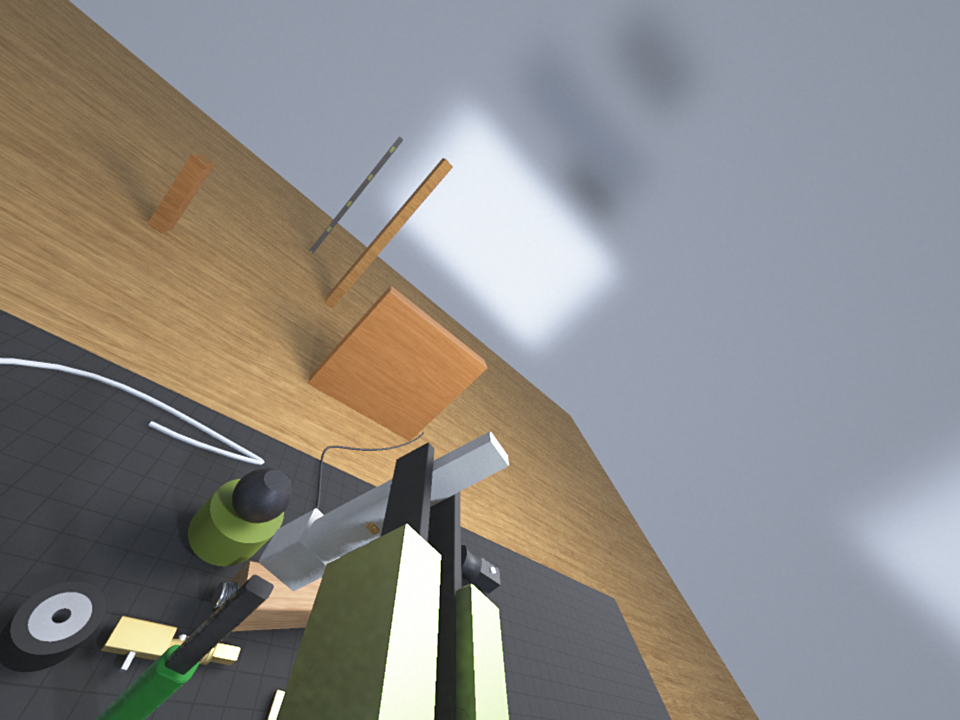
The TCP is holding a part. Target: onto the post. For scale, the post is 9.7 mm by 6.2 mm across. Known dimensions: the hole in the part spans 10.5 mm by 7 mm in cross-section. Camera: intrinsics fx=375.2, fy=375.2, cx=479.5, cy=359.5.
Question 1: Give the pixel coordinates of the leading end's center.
(285, 559)
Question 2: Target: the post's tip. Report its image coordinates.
(260, 586)
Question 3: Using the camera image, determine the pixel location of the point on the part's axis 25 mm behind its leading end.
(336, 533)
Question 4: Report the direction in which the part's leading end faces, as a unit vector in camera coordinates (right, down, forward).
[-0.85, 0.49, 0.18]
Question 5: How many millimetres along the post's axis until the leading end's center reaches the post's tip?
13.3 mm
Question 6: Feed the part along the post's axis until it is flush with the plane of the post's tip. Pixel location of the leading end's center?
(266, 577)
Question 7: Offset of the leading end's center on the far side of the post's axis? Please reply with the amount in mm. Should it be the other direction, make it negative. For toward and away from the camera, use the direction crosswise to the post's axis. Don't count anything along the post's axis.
+3.8
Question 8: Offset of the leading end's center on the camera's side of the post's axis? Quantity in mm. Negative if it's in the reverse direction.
-3.8
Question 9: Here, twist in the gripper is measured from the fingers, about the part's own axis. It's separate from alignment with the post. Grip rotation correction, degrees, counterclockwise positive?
+5°
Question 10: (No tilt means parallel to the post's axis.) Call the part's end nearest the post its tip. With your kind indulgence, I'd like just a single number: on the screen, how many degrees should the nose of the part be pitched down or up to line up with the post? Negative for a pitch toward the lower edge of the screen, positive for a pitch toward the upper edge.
-14°
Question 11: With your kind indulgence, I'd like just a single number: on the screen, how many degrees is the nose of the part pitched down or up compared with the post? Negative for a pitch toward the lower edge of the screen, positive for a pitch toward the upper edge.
+14°
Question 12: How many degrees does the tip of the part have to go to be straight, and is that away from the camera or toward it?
4°, away from the camera
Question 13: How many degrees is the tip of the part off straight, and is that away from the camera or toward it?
4°, toward the camera
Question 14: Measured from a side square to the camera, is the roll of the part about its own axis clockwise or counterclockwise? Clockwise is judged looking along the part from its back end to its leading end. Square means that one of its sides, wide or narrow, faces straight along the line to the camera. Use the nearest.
Counterclockwise
